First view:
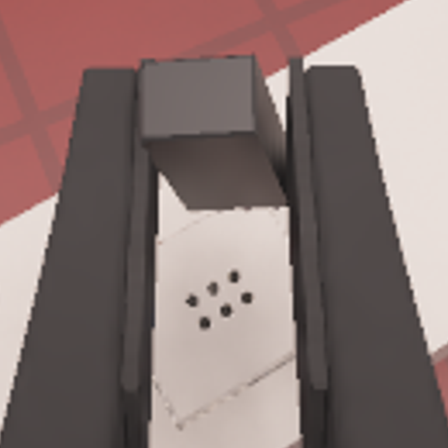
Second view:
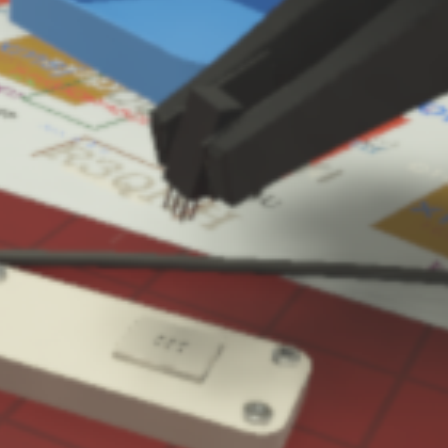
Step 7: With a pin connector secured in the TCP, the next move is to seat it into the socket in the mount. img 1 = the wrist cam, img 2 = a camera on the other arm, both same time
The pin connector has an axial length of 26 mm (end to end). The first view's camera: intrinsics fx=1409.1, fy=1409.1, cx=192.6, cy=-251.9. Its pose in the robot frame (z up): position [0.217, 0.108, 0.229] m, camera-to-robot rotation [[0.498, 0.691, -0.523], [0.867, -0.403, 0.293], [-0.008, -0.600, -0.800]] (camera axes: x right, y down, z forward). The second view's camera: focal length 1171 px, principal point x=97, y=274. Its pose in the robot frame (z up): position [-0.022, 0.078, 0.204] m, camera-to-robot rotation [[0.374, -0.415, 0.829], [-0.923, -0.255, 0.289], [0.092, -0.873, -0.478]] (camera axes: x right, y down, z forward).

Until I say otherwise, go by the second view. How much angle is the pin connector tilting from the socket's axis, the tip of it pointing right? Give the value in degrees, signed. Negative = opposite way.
-10

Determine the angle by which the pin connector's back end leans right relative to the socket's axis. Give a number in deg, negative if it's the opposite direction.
+10

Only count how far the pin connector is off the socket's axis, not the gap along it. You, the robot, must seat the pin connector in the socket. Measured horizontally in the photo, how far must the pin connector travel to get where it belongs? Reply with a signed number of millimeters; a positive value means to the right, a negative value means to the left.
+2 mm

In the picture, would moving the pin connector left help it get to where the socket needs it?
No

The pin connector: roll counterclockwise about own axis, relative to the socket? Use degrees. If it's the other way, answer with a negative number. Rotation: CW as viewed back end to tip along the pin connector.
-30

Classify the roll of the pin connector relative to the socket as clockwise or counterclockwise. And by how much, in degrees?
clockwise, 30 degrees

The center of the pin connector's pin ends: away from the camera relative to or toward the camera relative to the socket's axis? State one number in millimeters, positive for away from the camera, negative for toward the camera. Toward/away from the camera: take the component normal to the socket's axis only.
+1

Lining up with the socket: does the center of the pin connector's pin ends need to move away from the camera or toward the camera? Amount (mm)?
toward, 1 mm

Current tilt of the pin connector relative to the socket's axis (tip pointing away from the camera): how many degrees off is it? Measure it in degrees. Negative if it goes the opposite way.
+4

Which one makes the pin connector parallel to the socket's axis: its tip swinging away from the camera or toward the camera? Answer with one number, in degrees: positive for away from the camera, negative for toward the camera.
-4
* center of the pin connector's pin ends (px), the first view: x=247, y=191
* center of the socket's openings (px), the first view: x=219, y=299
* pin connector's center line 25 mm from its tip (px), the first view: x=199, y=101
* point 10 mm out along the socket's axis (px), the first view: x=220, y=270
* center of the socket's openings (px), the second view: x=170, y=343
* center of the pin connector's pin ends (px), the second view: x=177, y=213
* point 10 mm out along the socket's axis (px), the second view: x=176, y=302
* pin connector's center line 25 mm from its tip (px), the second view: x=215, y=101
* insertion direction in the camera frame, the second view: [-0.09, 0.87, 0.48]
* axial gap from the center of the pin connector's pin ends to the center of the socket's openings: 29 mm
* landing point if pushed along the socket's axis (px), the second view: x=159, y=339
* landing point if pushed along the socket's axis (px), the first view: x=241, y=288

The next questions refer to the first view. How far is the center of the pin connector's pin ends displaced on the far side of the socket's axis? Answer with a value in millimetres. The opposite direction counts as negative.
+1

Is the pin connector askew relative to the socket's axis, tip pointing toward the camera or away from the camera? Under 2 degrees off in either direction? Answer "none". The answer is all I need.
away

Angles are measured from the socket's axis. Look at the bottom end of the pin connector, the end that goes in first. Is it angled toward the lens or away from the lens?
away
